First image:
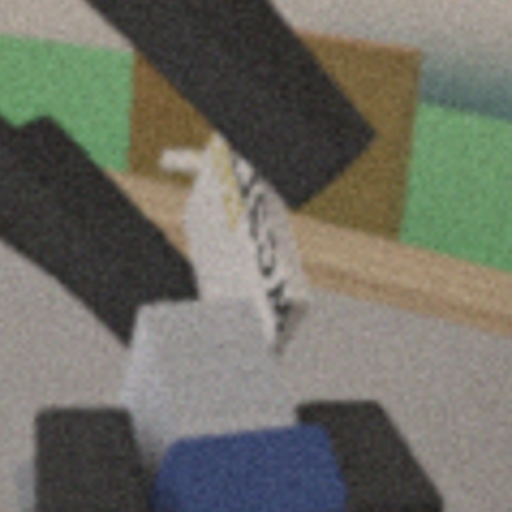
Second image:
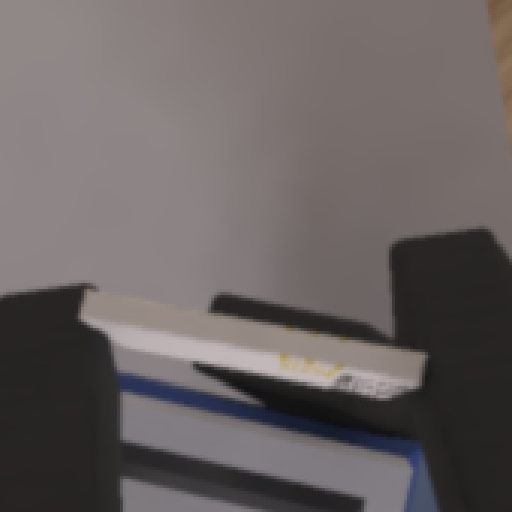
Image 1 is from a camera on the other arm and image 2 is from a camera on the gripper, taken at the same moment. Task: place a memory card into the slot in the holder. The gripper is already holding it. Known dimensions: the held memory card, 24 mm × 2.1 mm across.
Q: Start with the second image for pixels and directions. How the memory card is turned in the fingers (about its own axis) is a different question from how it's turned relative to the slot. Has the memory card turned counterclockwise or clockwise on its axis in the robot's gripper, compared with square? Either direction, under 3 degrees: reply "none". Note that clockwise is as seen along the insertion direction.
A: Clockwise
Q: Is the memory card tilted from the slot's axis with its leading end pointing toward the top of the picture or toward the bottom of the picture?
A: Down
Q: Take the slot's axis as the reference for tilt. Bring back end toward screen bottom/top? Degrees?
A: Toward screen bottom, 4°
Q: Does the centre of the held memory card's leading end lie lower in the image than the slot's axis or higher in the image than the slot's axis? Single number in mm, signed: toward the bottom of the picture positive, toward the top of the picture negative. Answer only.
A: -11.5
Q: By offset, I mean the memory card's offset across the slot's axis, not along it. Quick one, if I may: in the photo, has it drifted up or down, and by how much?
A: Up, 11.5 mm
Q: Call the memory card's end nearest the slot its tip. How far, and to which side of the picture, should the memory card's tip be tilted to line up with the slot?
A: 3° to the right
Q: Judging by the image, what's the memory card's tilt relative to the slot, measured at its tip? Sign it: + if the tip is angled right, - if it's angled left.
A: -3°
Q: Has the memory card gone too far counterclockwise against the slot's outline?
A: Yes
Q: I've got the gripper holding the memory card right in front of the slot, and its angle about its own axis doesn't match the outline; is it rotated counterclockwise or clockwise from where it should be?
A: It's rotated 2° counterclockwise from where it should be.
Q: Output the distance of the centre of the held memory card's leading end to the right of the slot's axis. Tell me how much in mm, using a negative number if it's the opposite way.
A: 2.6
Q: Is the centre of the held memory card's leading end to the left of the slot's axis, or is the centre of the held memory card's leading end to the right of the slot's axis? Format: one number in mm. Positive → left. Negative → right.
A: -2.6
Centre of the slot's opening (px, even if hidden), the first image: x=165, y=401
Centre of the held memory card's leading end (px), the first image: x=266, y=370
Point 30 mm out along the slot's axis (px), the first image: x=107, y=190
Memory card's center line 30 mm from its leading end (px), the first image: x=215, y=164
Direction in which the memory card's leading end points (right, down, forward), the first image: [0.09, 0.81, -0.58]
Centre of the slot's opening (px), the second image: x=229, y=484
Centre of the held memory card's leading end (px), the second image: x=255, y=361
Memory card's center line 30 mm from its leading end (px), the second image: x=252, y=338
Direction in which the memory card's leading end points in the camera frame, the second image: [0.03, 0.13, 0.99]
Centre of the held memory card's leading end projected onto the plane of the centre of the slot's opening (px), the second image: x=257, y=361
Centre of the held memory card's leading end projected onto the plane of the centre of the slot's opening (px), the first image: x=273, y=390
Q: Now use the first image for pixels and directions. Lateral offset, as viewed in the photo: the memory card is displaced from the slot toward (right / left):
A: Right
